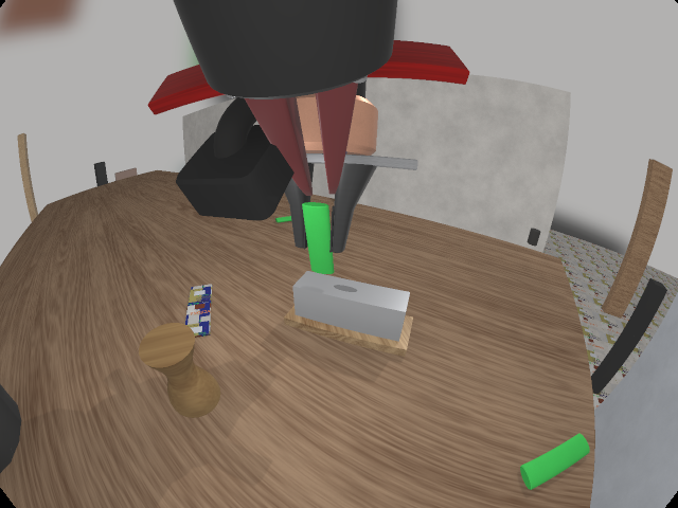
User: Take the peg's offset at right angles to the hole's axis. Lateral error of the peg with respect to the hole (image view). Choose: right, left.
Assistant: Left
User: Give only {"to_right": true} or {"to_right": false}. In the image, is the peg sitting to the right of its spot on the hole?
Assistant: {"to_right": false}
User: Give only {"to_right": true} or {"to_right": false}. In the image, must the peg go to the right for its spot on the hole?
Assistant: {"to_right": true}
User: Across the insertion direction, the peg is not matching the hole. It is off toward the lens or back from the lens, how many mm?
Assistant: Back from the lens, 7 mm.
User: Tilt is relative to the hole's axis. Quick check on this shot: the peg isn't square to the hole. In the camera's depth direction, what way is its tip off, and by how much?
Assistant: Away from the camera, 11°
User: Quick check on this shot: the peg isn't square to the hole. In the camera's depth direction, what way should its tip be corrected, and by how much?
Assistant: Toward the camera, 11°
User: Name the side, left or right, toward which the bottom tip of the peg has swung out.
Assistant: right
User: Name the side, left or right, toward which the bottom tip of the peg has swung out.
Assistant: right
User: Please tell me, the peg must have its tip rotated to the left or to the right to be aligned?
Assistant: To the left.
